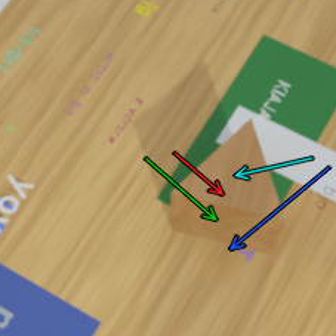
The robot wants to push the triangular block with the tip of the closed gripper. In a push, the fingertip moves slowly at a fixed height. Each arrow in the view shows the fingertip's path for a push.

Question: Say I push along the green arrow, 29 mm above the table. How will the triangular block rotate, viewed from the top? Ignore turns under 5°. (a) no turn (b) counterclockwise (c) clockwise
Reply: b
